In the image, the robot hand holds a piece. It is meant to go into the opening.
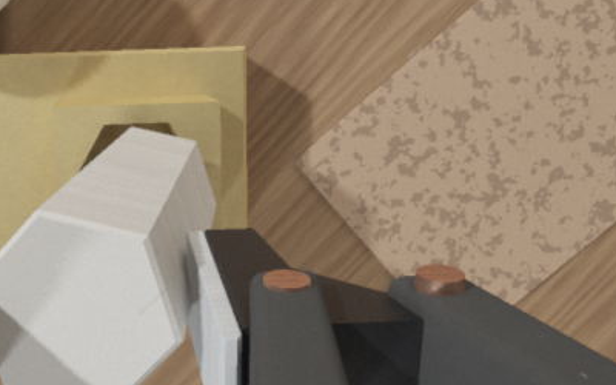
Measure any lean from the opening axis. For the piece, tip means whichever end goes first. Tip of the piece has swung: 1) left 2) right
2
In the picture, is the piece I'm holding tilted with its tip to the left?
No
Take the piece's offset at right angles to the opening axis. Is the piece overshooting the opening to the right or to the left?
right
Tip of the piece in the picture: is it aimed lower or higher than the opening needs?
higher
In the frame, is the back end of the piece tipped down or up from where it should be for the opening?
down
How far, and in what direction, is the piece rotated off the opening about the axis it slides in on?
13 degrees clockwise
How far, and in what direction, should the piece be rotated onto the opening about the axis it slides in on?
13 degrees counterclockwise
